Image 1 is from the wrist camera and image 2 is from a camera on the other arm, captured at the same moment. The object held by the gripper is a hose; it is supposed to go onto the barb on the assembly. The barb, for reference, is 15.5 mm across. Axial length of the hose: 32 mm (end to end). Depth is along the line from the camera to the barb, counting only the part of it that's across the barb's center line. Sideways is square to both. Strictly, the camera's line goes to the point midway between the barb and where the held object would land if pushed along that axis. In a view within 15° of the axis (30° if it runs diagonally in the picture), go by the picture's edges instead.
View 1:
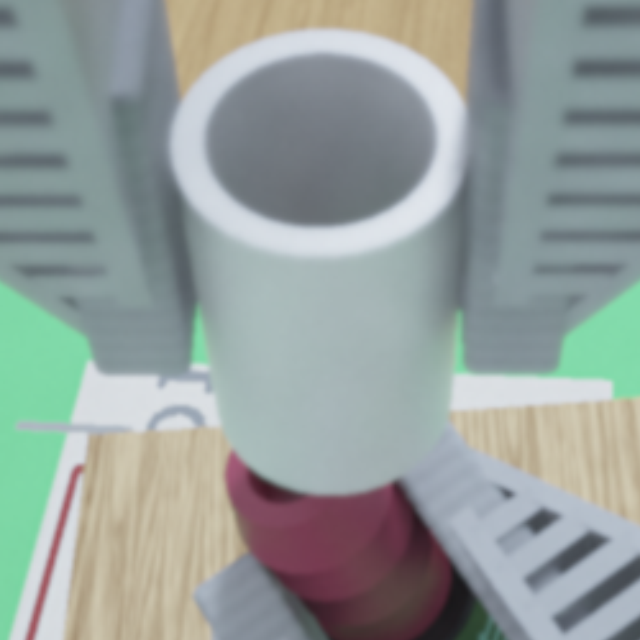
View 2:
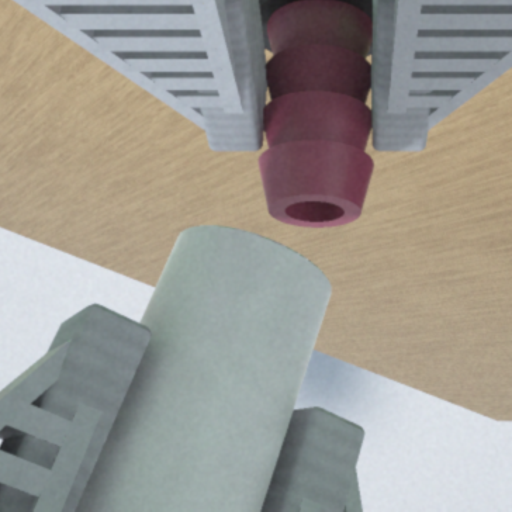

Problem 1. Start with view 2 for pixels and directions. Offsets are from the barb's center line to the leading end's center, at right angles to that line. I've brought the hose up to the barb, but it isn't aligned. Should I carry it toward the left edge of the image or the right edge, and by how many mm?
The right edge, 7.2 mm
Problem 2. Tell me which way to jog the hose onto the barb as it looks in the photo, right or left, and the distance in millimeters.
Right, 7.2 millimeters
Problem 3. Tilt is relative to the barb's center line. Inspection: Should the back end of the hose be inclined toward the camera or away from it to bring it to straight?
The back end should be inclined 5° away from the camera.
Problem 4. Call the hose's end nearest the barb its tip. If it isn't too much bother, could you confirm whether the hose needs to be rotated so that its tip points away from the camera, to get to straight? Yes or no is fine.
No
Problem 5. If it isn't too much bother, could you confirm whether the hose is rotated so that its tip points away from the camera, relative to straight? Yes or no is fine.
Yes
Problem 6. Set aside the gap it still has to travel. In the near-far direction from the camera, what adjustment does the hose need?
Move it farther from the camera.
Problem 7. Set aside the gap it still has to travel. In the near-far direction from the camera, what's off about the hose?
It's too near the camera.
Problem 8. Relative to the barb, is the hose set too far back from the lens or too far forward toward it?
Too far forward toward the lens, 1.0 mm.
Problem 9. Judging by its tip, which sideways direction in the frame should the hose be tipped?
Left
